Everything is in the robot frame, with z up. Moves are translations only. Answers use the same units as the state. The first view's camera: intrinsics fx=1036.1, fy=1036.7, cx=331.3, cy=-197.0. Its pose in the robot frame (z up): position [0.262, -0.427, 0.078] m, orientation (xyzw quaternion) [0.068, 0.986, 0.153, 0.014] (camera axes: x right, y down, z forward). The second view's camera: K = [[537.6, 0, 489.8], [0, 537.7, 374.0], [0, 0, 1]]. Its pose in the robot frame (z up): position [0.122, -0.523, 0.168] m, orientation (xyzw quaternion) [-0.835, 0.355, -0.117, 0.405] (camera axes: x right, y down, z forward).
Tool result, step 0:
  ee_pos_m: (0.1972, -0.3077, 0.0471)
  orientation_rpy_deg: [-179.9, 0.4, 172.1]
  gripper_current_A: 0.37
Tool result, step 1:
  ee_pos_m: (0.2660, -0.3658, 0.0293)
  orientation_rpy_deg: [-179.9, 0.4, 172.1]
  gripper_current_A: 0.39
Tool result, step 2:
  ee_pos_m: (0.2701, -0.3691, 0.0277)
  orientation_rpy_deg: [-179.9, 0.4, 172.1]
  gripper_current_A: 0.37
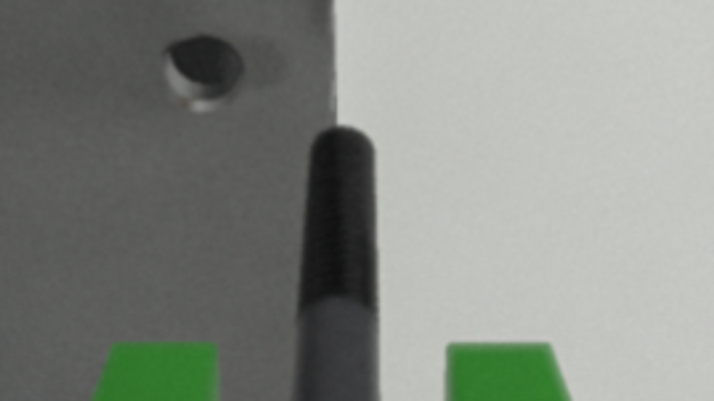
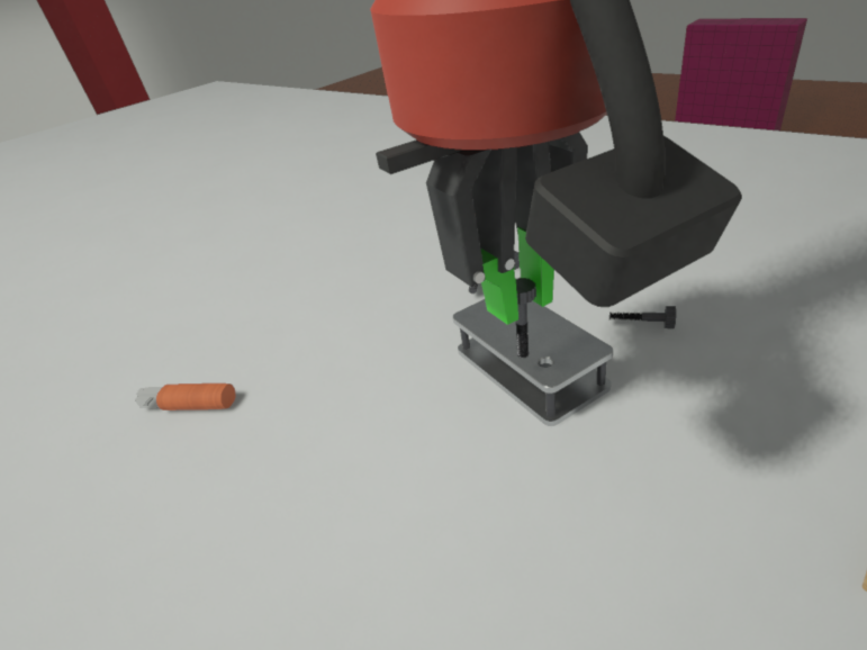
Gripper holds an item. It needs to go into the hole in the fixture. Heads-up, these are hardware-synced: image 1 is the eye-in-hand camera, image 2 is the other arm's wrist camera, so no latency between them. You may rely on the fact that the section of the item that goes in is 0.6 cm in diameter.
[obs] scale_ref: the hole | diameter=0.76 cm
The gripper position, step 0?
(0.1972, -0.3077, 0.0471)

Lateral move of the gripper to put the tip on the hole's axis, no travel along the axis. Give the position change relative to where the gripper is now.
(0.0139, -0.0022, 0.0000)
